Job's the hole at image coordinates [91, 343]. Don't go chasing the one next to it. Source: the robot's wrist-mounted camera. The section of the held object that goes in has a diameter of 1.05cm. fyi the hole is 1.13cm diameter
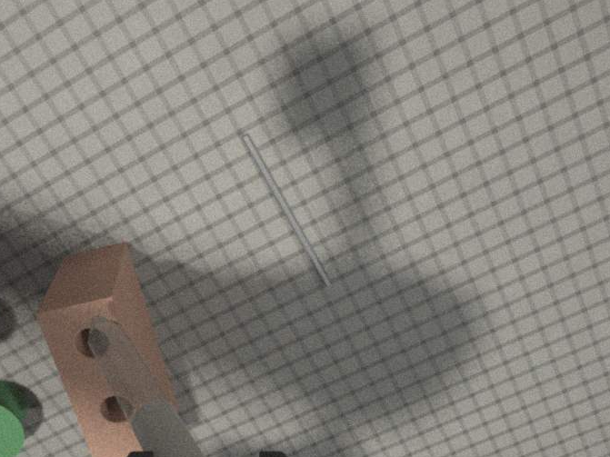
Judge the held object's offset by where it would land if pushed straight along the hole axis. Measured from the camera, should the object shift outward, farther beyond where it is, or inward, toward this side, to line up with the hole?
Outward

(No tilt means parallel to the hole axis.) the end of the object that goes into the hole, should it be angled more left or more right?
right

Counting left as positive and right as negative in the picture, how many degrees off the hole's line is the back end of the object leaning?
-27.0°
